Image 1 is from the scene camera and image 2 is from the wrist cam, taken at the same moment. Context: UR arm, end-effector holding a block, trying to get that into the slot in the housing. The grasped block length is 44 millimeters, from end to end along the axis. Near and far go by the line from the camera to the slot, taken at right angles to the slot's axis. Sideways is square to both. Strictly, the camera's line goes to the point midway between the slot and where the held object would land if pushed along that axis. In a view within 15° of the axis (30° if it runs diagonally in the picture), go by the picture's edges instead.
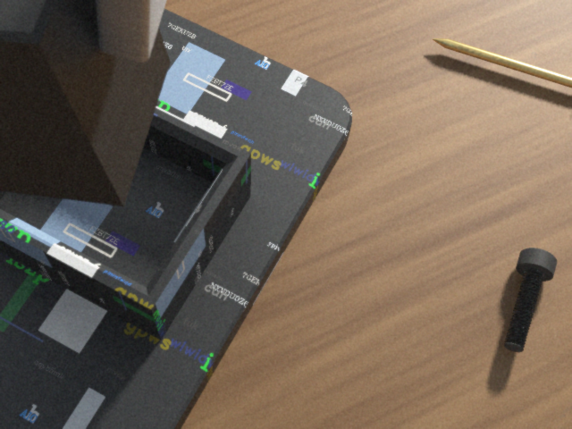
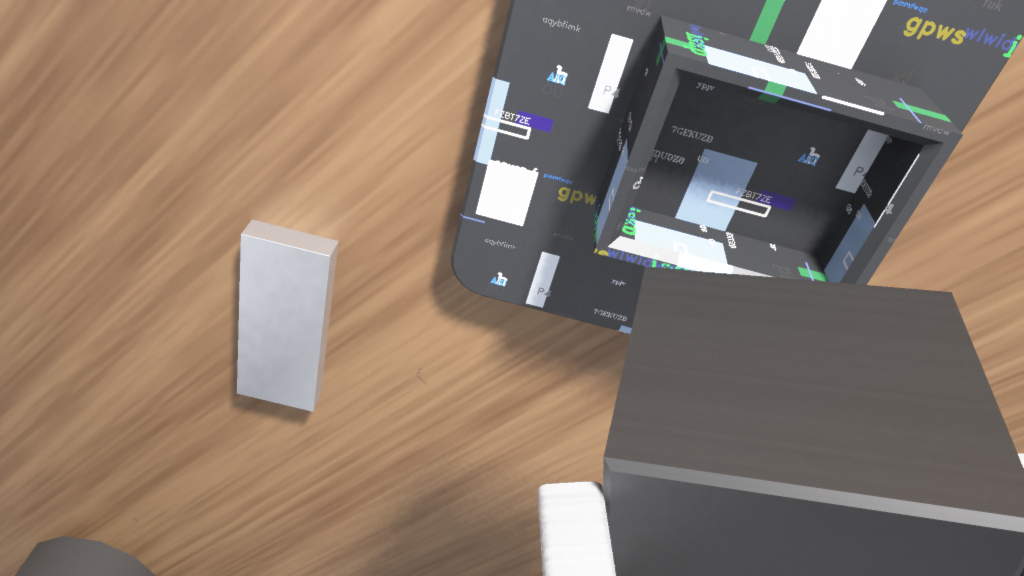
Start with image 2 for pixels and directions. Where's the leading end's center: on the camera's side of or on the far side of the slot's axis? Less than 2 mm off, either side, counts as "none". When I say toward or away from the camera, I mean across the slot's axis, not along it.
far side
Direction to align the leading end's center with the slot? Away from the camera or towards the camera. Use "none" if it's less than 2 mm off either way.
towards
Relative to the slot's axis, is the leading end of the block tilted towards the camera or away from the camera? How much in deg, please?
away, 6 degrees
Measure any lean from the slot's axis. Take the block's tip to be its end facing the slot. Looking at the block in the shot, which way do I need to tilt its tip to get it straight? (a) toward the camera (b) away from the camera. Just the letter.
a
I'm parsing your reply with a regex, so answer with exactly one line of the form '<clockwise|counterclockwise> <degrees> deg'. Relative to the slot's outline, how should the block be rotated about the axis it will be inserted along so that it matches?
clockwise 17 deg
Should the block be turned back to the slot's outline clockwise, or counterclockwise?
clockwise
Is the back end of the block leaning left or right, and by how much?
Left, 7°
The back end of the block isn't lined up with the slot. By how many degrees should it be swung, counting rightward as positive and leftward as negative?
+7°
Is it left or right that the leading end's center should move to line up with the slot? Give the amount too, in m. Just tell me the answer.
right, 0.0059 m
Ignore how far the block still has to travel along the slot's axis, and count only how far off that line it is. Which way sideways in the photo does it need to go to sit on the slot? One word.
right
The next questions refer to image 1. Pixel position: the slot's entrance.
(98, 173)
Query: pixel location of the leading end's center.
(38, 121)
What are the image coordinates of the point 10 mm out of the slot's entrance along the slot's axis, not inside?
(91, 152)
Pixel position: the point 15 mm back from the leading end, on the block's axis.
(7, 70)
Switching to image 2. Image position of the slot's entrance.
(764, 198)
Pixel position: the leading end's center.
(777, 358)
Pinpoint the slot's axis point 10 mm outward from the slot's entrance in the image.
(774, 224)
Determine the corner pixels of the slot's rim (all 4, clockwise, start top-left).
(682, 81), (927, 149), (835, 298), (620, 241)
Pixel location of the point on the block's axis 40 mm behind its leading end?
(787, 561)
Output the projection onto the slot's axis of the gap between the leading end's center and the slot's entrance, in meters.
0.0369 m
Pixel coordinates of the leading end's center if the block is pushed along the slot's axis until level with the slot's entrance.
(744, 239)
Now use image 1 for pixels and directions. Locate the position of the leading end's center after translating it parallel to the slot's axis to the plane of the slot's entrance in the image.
(74, 207)
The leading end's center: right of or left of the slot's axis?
left
